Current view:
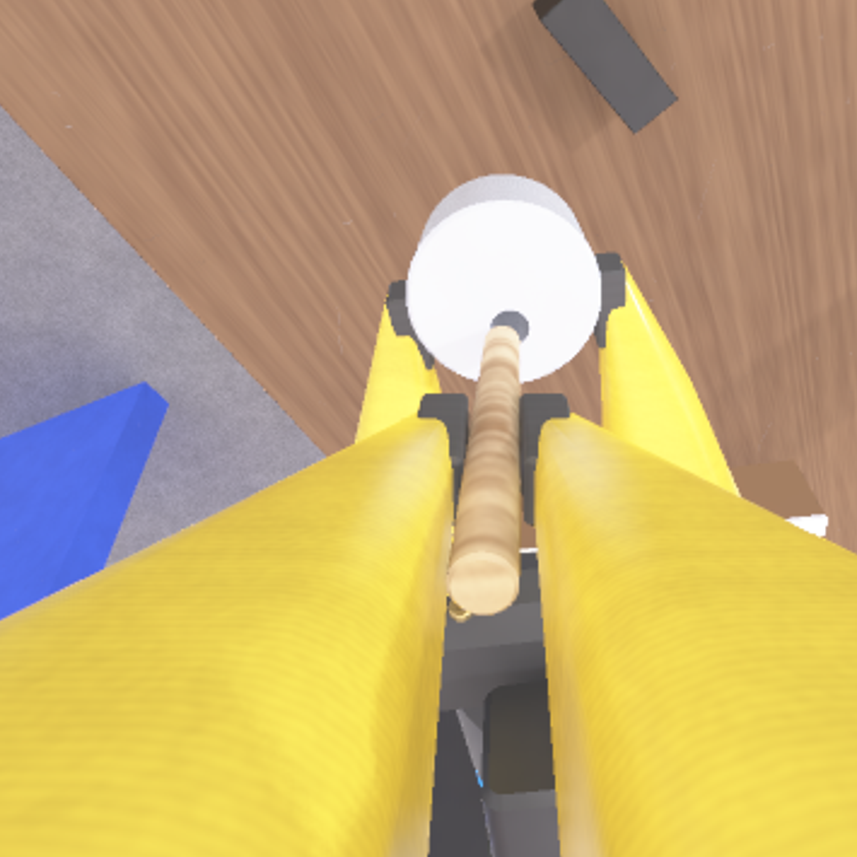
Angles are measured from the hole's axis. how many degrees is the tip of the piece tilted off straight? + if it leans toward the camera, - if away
-5.5°

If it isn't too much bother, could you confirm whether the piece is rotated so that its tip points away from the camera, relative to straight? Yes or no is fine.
Yes

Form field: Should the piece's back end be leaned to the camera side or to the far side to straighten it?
The back end should be leaned 5.5° to the far side.

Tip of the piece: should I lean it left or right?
Left.

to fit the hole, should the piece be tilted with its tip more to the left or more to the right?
left

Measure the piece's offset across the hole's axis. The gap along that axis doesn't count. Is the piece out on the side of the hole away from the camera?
Yes

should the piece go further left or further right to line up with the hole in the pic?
further right

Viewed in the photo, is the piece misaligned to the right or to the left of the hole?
Left
